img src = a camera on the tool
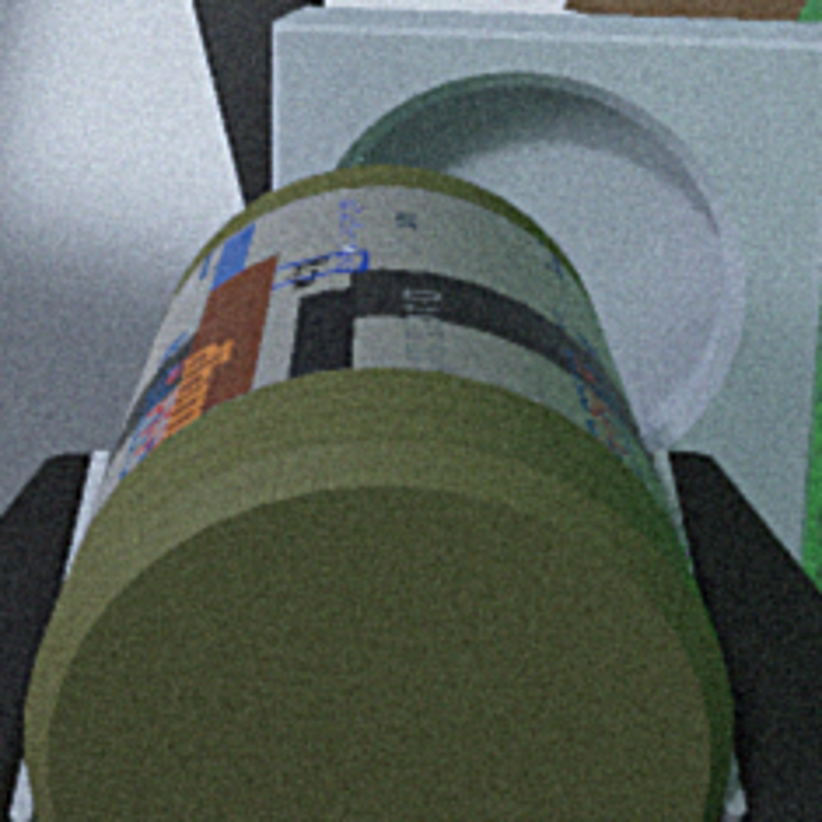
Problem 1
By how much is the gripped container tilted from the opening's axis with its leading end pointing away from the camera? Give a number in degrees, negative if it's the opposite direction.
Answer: -1
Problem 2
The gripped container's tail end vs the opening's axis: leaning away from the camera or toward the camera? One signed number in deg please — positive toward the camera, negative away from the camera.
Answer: -1
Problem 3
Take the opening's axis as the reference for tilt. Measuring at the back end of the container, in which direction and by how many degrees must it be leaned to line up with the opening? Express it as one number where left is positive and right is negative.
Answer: +11°
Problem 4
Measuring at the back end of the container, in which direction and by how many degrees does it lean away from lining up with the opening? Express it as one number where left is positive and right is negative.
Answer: -11°
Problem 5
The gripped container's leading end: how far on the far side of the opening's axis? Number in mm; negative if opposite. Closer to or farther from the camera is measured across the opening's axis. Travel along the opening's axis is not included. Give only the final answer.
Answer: 5
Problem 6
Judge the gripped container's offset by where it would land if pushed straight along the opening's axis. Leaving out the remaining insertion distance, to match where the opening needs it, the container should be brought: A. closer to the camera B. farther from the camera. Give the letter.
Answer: A
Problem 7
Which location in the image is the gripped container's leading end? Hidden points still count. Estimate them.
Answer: (381, 368)
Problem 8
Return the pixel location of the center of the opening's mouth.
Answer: (518, 290)
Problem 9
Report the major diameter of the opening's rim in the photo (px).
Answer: 411
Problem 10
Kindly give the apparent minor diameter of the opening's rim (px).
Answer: 387
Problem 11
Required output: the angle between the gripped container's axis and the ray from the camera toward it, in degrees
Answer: 26
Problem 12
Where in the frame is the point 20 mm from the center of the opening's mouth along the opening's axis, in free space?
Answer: (502, 346)
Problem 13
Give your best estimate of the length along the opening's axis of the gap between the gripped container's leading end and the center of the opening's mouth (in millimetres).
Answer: 26
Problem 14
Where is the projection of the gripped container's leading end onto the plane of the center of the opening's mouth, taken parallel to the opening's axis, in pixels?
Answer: (418, 294)
